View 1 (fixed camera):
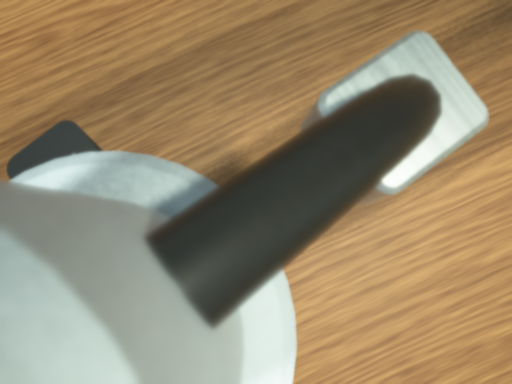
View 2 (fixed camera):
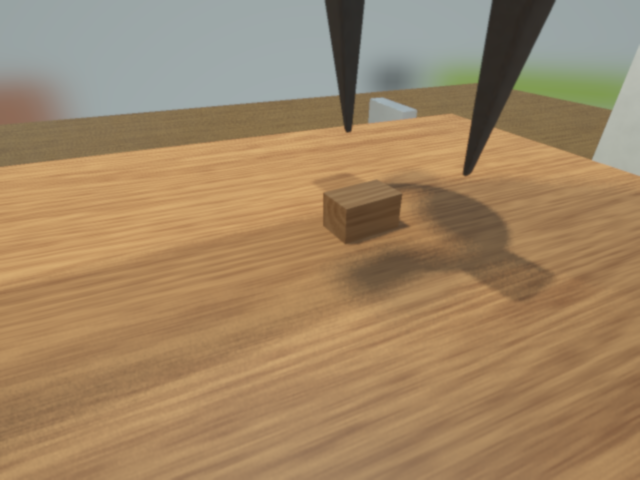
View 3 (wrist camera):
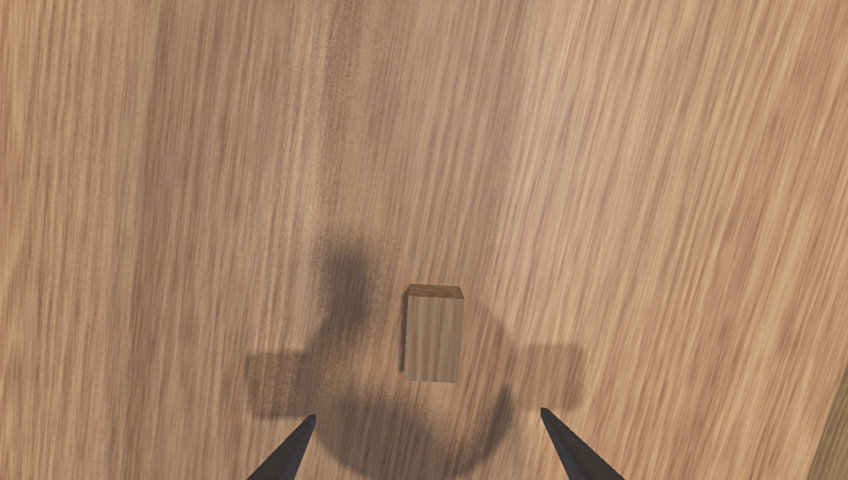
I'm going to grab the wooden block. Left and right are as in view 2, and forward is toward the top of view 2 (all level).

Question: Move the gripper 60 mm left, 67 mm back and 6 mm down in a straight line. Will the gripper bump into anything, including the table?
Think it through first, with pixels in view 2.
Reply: Path of the gripper's tip: (398, 150) to (259, 230)
Height above the table: 38 mm to 33 mm
Nothing is in the way.
Answer: No.
